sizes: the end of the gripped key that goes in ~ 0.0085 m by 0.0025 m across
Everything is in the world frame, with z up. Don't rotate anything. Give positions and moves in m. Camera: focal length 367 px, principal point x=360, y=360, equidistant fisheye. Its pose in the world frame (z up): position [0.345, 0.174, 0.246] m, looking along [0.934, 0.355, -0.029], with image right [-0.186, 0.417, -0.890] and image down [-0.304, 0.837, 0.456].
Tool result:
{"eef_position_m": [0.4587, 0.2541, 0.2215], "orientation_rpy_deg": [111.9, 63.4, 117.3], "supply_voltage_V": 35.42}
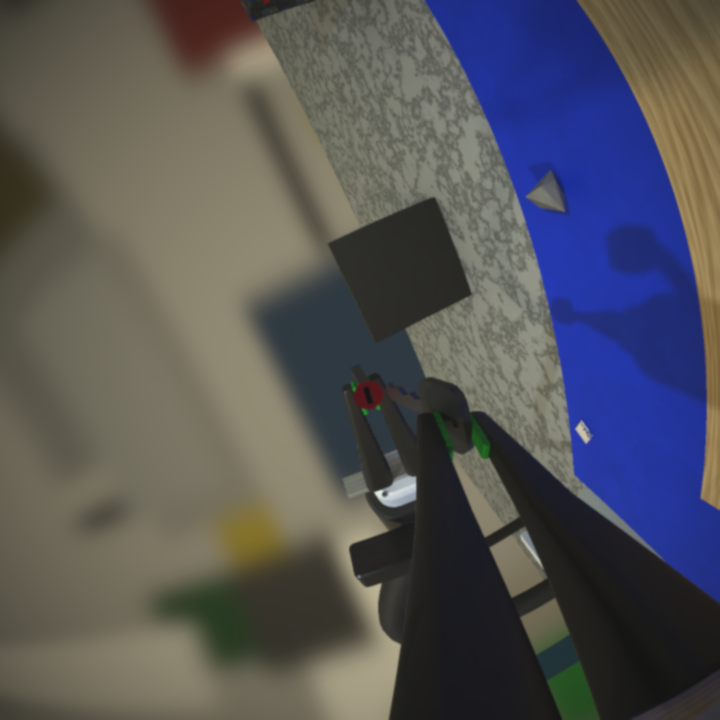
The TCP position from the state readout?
[0.4587, 0.2541, 0.2215]

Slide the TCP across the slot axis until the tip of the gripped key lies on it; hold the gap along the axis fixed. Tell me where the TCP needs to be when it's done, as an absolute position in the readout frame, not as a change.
[0.4588, 0.2523, 0.2314]

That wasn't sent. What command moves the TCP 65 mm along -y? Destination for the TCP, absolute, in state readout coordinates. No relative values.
[0.4587, 0.1891, 0.2215]
